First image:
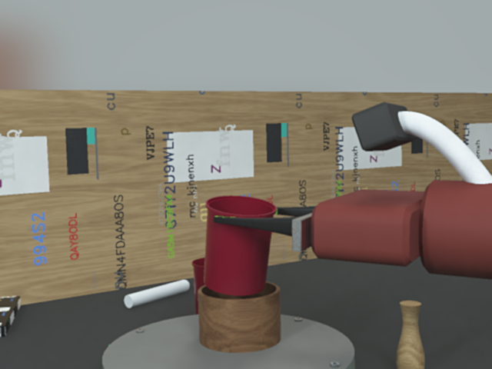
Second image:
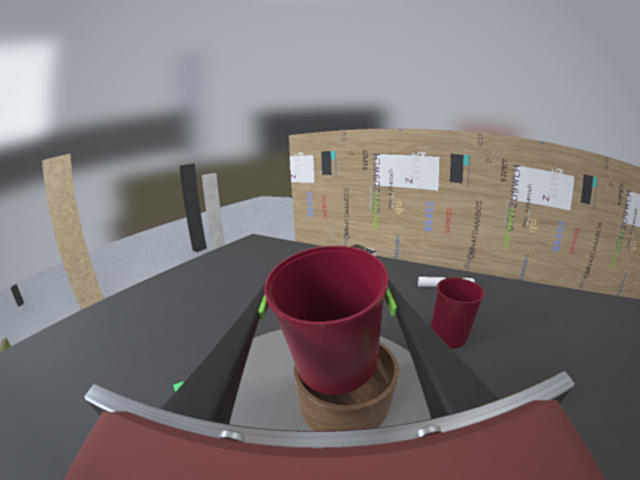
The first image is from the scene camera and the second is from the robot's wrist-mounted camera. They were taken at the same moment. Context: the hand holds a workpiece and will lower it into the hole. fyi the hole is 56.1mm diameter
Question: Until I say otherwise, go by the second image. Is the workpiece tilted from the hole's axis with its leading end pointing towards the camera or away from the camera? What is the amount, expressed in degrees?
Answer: 9.9° away

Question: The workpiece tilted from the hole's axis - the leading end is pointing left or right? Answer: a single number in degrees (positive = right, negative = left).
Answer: 4.1

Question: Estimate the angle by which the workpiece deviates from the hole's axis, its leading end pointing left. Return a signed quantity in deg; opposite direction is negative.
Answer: -4.1
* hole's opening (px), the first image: (238, 289)
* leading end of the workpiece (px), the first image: (234, 282)
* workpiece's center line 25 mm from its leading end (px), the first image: (237, 250)
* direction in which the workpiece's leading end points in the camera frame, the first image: [-0.08, 0.97, 0.24]
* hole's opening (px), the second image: (346, 366)
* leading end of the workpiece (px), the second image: (336, 359)
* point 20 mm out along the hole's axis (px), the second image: (347, 341)
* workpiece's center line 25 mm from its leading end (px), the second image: (333, 331)
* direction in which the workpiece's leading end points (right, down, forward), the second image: [0.12, 0.87, 0.48]
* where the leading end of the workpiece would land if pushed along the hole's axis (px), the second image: (336, 366)
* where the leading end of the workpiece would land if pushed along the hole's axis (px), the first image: (234, 290)
